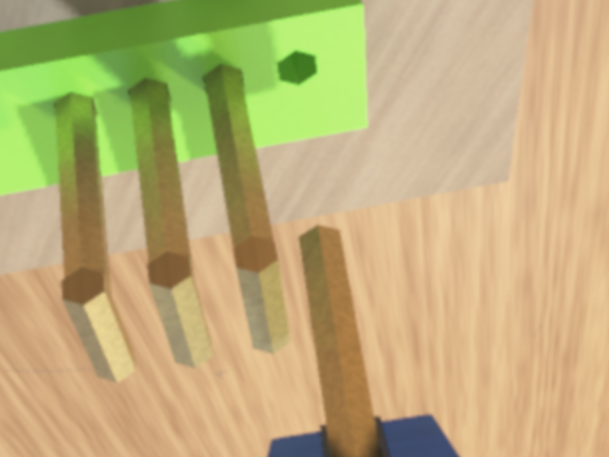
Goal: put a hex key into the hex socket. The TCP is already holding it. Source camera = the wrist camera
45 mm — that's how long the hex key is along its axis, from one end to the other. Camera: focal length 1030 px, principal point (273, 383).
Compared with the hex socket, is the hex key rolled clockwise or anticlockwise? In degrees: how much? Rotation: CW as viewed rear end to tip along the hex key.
Anticlockwise, 2.0°
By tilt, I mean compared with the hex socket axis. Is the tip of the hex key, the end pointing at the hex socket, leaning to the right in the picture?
Yes
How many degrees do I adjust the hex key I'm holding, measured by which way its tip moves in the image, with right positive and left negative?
-2.5°
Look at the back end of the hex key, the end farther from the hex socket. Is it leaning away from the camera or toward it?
Toward it
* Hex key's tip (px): (320, 239)
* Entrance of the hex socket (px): (297, 68)
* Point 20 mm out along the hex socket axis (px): (322, 169)
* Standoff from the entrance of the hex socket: 31.6 mm
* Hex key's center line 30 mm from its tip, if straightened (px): (367, 445)
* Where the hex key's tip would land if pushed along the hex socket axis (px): (281, 71)
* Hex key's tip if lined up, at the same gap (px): (338, 235)
